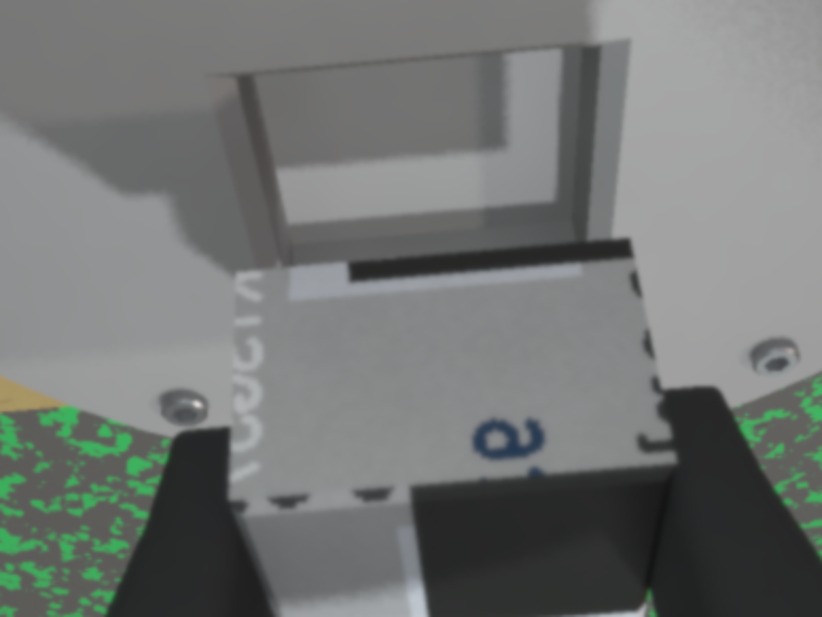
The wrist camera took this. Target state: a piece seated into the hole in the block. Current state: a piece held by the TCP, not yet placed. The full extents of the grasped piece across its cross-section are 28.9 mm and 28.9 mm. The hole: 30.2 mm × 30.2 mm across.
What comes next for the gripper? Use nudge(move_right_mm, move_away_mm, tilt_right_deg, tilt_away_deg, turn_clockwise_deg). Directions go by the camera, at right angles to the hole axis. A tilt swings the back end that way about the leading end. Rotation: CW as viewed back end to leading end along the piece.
nudge(0.1, 0.1, 0, 0, 0)

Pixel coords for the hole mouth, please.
(430, 209)

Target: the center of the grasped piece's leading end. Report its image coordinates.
(442, 364)

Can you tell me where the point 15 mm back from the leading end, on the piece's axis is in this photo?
(455, 520)

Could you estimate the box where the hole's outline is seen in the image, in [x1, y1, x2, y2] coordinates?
[234, 60, 604, 326]

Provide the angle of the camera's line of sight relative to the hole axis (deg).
46

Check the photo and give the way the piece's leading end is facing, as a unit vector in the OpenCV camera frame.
[-0.07, -0.84, 0.54]

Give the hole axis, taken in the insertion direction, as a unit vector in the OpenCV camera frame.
[-0.07, -0.84, 0.54]

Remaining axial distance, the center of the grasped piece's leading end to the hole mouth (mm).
18.0 mm

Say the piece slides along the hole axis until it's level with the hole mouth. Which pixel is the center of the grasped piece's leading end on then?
(429, 208)

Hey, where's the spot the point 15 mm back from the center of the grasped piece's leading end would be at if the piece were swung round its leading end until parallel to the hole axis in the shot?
(455, 520)

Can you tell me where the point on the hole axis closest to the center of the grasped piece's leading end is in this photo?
(443, 365)
